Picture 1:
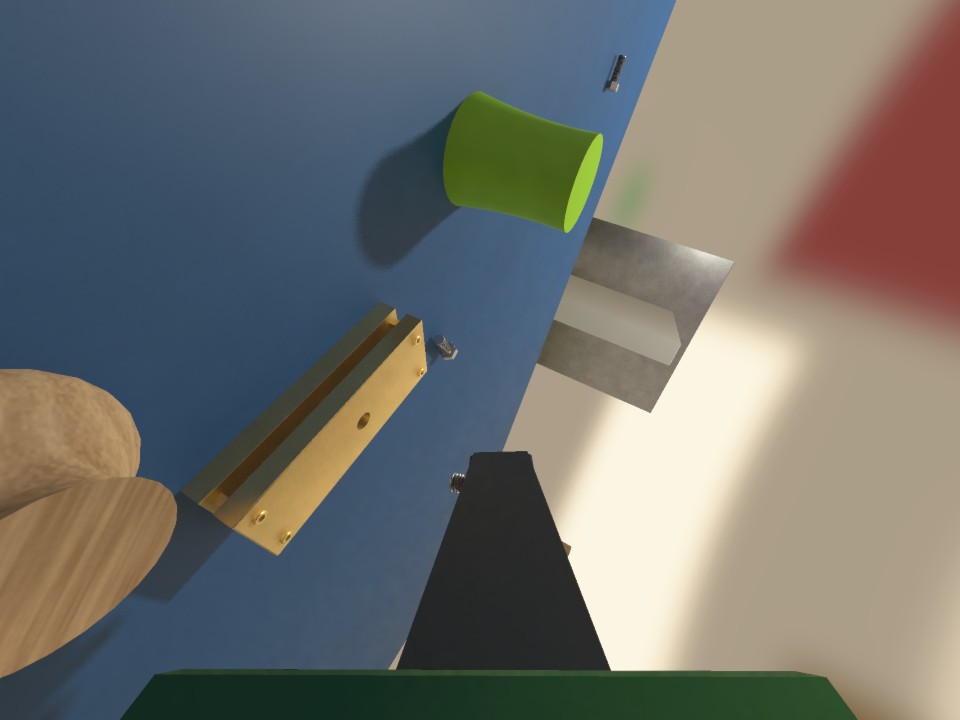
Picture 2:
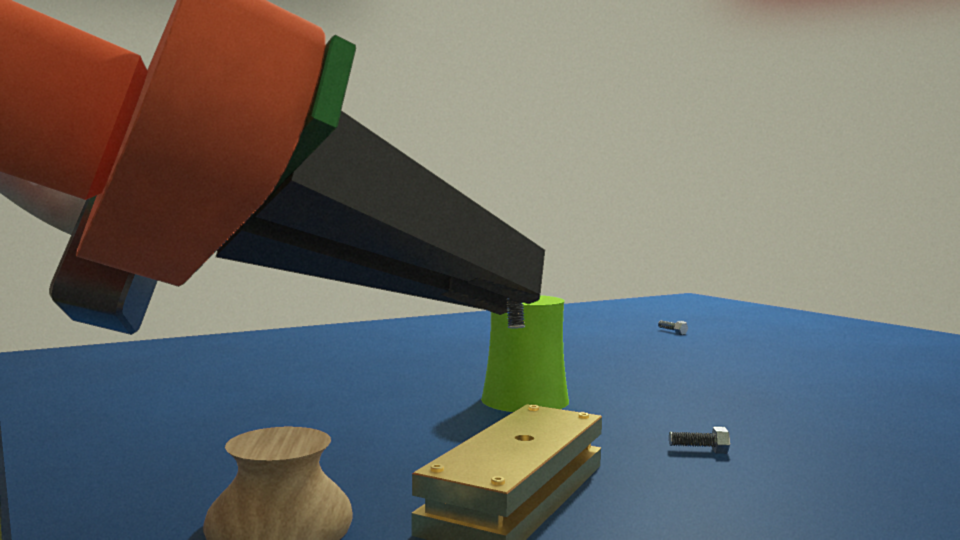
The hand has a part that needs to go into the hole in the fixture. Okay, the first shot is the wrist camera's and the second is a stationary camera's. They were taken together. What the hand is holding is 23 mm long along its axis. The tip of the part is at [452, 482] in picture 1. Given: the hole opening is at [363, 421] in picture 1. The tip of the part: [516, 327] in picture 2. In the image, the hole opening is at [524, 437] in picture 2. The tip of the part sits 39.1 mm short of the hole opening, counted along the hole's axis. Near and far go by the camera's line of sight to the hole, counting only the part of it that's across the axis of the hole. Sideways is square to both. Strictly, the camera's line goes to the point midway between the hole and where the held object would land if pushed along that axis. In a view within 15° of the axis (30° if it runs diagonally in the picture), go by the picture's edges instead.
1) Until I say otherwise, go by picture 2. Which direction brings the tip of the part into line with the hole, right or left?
right
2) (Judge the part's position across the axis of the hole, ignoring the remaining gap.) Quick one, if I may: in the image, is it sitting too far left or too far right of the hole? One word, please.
left
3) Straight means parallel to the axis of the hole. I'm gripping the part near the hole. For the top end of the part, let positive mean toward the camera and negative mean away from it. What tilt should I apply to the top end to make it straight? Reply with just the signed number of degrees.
17
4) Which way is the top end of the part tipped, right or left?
It's tipped left.
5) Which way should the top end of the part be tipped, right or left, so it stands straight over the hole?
It should be tipped right.
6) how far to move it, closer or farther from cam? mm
farther, 2.8 mm
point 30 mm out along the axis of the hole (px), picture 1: [435, 460]
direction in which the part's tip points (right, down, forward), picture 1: [-0.96, -0.11, 0.26]
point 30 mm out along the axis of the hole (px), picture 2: [526, 352]
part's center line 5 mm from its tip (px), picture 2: [515, 312]
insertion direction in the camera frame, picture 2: [-0.02, 0.99, 0.10]
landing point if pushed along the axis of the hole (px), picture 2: [513, 440]
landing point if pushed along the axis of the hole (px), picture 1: [354, 426]
